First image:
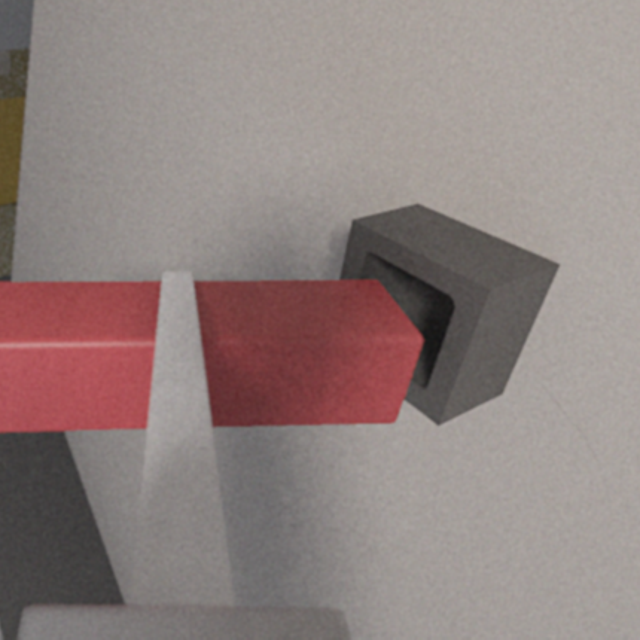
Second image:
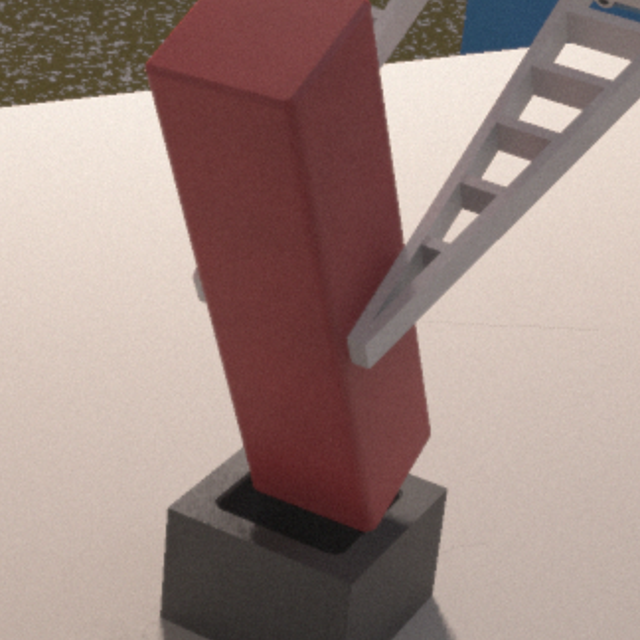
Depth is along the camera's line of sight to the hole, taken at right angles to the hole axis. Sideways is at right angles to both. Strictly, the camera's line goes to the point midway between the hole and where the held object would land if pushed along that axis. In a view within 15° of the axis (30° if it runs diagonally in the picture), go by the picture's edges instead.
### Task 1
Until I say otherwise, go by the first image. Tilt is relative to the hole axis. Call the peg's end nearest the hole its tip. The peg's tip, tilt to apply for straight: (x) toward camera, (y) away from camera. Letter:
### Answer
y

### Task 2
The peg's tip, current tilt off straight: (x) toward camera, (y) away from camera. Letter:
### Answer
x

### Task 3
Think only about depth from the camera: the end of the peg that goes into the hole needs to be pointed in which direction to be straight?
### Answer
Away from the camera

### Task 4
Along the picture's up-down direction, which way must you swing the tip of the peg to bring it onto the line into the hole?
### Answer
Upward

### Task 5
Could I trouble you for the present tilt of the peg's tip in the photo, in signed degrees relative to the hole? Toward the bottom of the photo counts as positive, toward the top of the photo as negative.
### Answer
+19°

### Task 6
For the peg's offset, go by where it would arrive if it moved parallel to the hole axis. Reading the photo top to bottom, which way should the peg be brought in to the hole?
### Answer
Toward the top

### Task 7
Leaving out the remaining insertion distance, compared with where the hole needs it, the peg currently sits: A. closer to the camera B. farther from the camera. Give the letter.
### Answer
A

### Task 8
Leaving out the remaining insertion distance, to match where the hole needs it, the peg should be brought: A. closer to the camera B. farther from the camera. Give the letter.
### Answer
B
